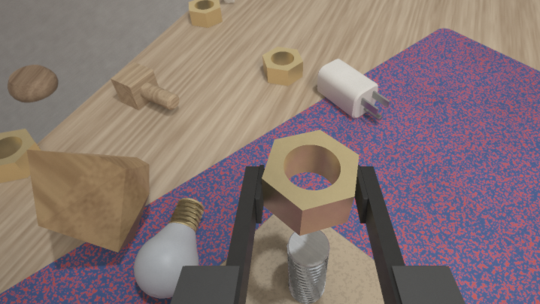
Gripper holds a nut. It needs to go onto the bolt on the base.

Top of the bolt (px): [308, 245]
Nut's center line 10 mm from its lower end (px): [310, 178]
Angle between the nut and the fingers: 73 degrees
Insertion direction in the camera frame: [0.00, 0.70, 0.71]
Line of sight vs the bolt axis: 26 degrees
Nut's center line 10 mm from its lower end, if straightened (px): [309, 178]
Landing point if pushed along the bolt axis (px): [306, 240]

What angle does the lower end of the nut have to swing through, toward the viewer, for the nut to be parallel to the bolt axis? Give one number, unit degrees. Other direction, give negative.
-1

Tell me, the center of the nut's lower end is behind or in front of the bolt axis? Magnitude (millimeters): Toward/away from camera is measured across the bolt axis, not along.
Behind, 2.3 mm

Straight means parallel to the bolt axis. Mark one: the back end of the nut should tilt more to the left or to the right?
left
